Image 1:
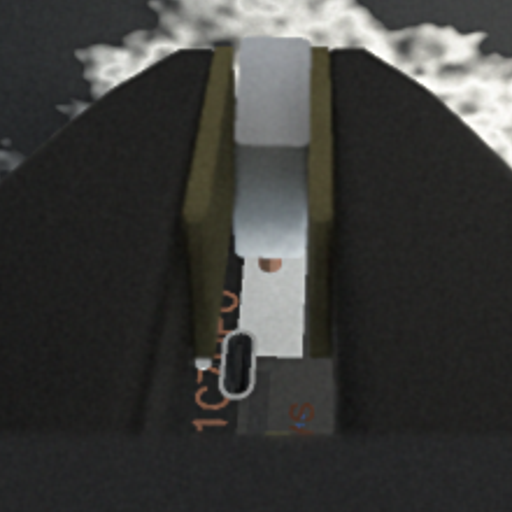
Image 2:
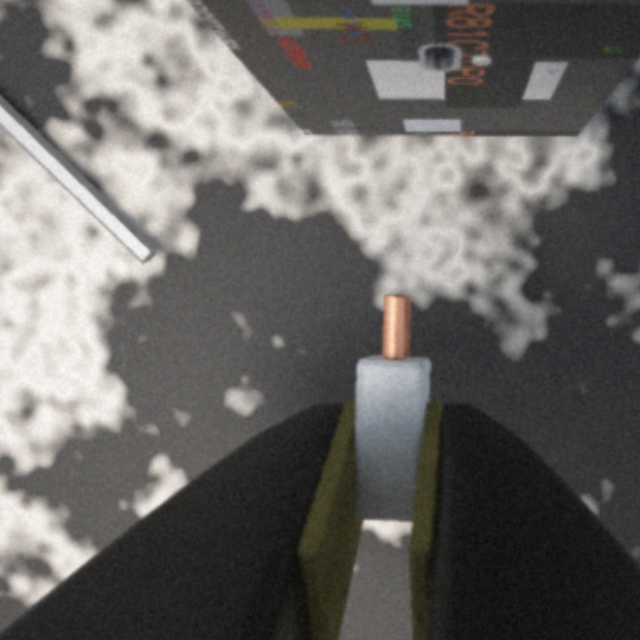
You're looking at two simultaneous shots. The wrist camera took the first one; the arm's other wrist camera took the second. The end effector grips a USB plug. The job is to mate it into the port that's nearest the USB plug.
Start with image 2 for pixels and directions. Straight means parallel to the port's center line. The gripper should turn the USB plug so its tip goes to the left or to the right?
So the tip goes to the left.
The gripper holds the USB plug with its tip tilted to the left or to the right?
The tip is tilted to the right.
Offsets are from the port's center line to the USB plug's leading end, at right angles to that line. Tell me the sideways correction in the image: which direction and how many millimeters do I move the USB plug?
Right, 5 mm
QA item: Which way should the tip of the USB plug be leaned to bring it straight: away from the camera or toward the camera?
The tip should be leaned 2° toward the camera.
